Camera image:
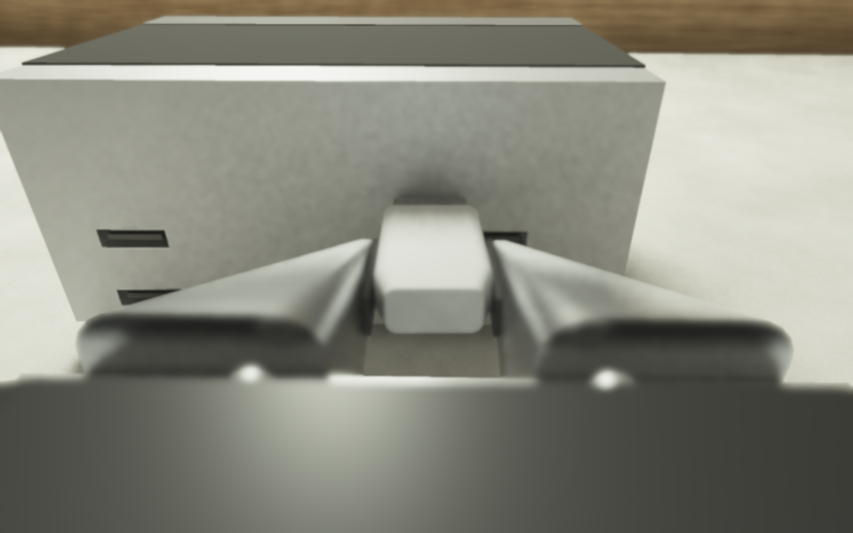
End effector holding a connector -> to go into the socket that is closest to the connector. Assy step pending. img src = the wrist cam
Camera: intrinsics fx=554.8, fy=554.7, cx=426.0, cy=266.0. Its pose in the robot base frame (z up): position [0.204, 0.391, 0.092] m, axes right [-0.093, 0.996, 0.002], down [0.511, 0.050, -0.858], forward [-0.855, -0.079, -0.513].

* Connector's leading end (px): (429, 207)
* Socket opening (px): (491, 240)
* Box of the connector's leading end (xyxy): [393, 197, 465, 217]
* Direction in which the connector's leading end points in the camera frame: [-0.01, -0.45, 0.89]
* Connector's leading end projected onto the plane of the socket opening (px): (429, 204)
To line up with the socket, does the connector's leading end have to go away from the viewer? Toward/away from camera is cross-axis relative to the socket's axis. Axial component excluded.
Yes
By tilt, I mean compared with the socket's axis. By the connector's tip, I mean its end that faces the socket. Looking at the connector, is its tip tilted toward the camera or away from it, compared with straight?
away
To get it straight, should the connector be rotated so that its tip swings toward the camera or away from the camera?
Toward the camera
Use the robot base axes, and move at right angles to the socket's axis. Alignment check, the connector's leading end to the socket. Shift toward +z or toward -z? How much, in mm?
-z, 9.1 mm
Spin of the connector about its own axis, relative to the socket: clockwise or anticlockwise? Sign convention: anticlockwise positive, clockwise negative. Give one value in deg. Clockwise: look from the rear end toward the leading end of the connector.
0
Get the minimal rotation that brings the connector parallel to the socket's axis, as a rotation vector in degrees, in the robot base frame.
[0, 4, -1]
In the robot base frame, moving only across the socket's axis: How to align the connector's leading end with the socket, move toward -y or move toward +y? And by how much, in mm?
+y, 14.3 mm
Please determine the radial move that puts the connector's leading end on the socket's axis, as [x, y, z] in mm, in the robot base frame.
[-1.2, 14.3, -9.1]
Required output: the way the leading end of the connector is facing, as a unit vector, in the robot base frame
[-0.99, -0.10, -0.07]
